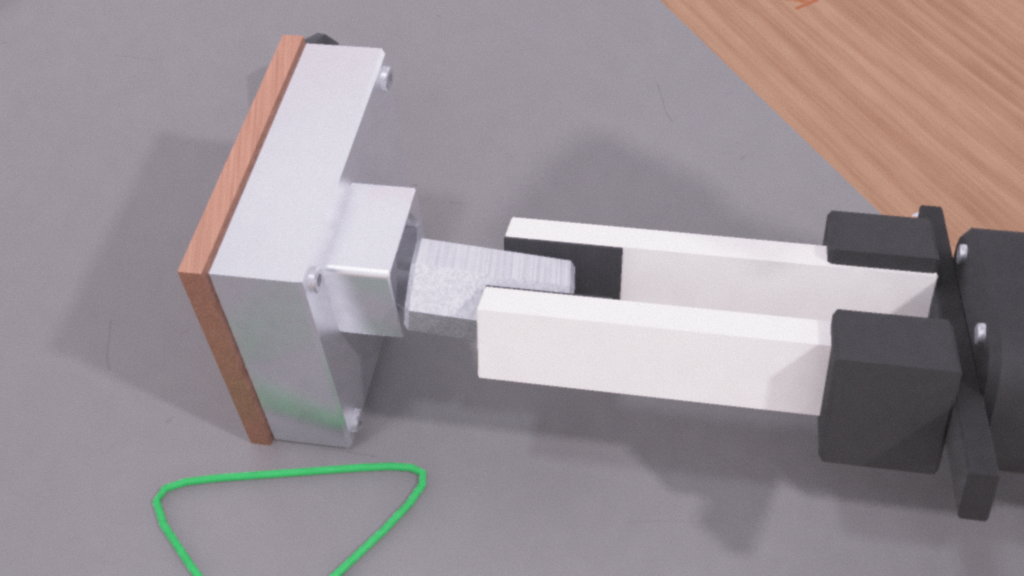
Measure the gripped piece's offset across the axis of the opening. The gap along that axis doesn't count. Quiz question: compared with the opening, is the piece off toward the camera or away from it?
Toward it
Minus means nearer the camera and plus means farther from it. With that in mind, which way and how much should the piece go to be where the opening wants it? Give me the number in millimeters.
+6 mm
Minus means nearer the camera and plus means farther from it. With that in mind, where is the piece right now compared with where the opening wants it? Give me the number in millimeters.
-6 mm
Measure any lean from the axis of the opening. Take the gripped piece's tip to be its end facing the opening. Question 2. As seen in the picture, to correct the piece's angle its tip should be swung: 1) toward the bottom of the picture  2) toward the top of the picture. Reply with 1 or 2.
1
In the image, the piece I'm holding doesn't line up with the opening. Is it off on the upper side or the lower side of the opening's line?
lower
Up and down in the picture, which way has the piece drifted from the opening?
Down
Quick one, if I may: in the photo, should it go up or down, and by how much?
Up, 5 mm
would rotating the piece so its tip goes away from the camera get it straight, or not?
yes
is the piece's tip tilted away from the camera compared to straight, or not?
no
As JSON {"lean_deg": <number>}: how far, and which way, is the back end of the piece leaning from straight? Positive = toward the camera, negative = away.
{"lean_deg": -11.0}
